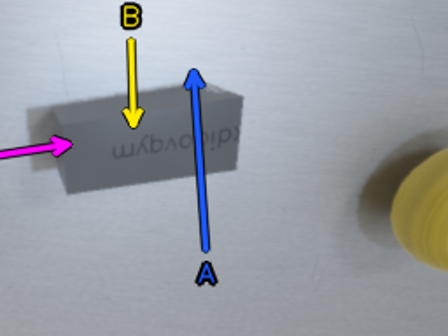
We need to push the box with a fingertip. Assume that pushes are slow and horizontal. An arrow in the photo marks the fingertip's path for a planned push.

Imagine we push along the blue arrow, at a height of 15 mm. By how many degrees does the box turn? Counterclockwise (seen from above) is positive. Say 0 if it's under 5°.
57
